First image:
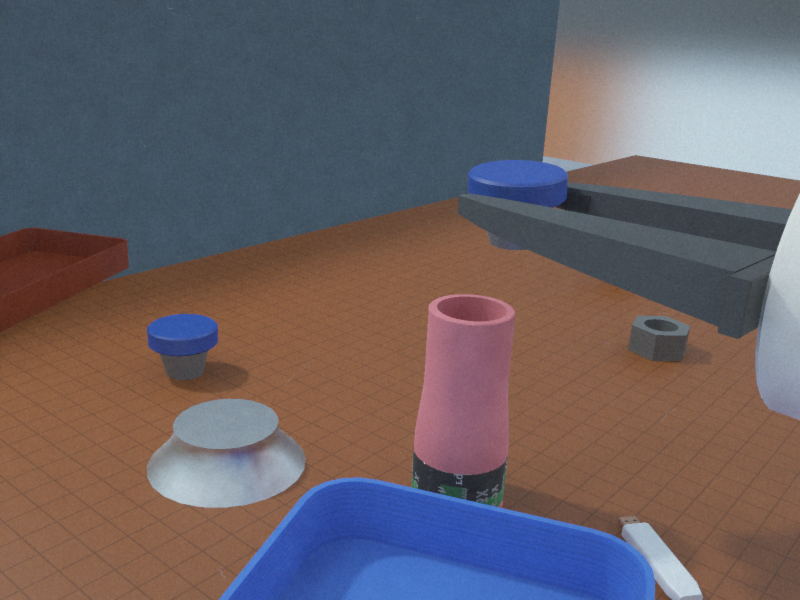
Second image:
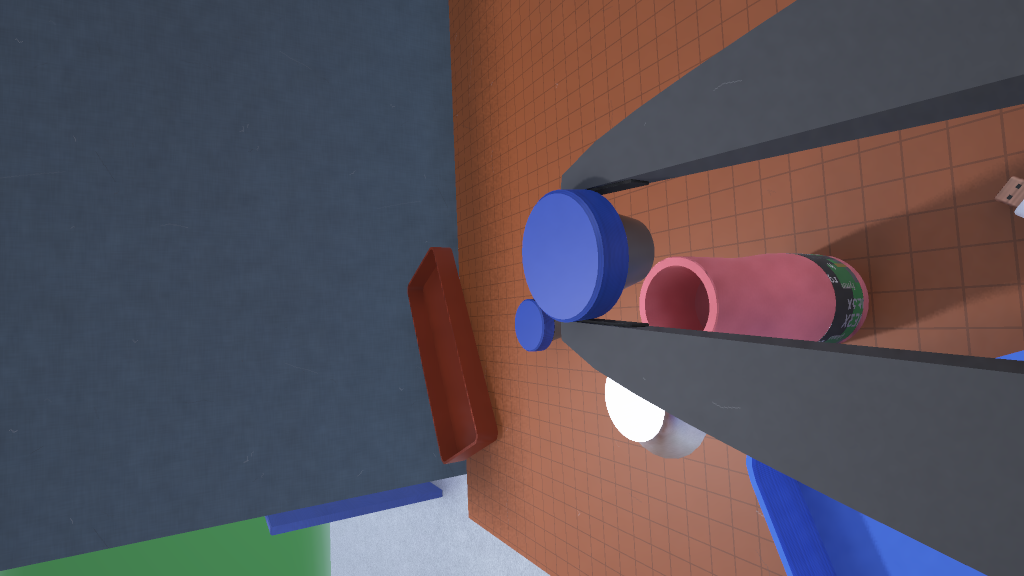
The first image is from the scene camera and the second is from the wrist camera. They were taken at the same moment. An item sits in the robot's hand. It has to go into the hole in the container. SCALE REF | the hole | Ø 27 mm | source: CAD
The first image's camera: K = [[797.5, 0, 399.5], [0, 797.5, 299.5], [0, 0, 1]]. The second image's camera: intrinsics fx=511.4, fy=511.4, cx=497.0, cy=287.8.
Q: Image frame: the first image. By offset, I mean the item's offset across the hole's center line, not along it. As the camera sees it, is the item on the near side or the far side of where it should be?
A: the far side
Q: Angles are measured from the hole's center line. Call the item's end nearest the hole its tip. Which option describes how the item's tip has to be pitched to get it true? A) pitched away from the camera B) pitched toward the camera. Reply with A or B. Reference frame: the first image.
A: B
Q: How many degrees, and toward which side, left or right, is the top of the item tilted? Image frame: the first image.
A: 3.1 degrees, left
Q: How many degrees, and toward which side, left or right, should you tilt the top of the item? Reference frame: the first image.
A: 3.1 degrees, right
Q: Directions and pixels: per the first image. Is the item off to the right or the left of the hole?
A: It's off to the right.
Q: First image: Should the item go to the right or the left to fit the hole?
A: It should go to the left.
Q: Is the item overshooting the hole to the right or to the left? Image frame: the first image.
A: right
